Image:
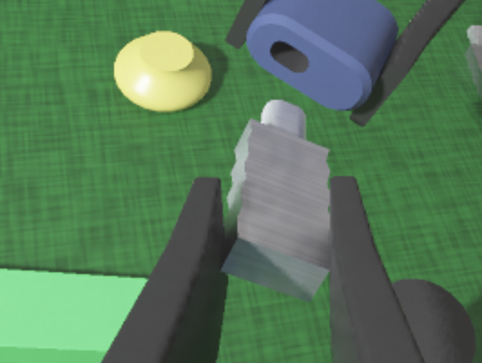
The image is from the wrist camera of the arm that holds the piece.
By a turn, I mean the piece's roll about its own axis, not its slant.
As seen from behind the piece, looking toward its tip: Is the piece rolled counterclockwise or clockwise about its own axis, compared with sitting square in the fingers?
Clockwise
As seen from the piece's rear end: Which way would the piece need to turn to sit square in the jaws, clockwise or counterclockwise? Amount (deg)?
Counterclockwise, 25°
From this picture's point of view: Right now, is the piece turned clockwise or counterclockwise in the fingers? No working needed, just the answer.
Clockwise
